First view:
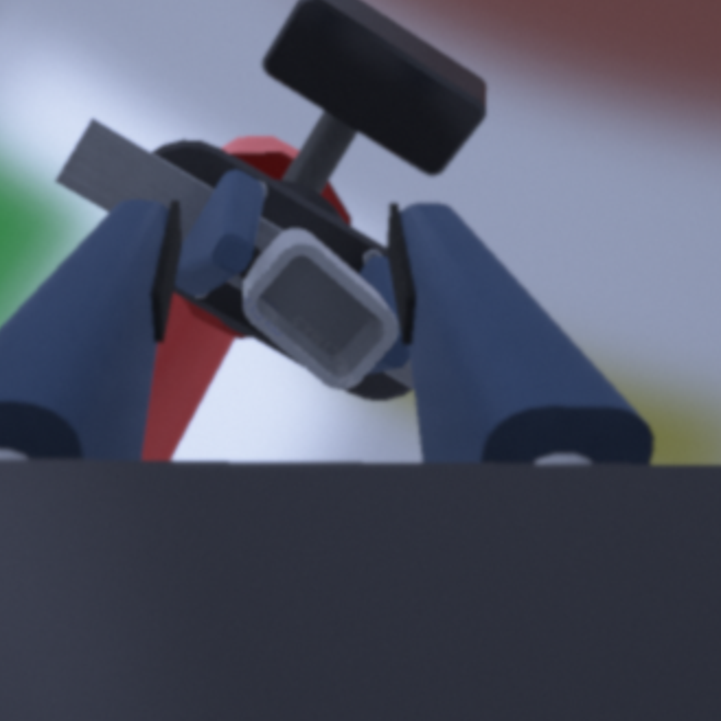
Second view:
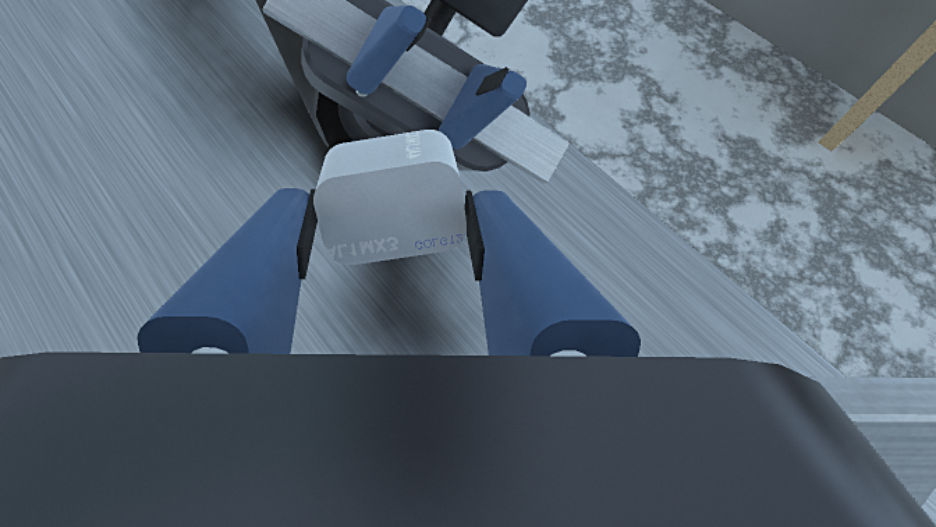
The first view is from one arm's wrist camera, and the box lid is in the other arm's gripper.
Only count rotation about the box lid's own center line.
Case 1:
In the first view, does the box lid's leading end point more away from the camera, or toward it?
toward
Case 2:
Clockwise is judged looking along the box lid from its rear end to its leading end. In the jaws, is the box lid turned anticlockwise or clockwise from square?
anticlockwise
